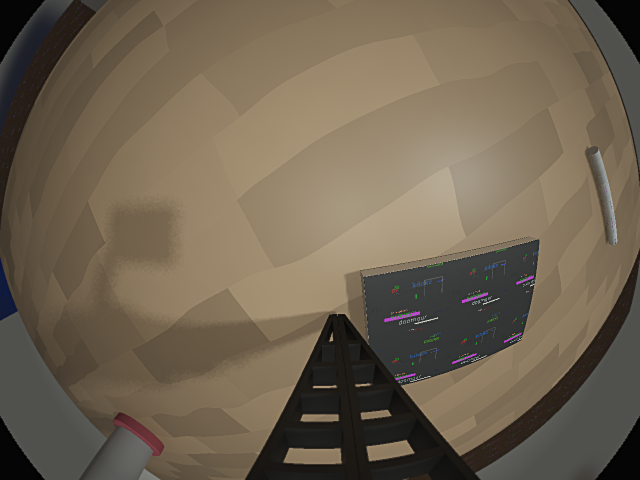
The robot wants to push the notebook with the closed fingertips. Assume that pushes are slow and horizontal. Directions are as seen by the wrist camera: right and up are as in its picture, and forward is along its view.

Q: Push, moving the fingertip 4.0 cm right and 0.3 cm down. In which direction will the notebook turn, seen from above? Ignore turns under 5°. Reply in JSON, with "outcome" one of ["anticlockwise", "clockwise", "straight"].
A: {"outcome": "straight"}

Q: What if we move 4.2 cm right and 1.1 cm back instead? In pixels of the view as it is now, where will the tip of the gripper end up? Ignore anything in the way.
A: [412, 322]
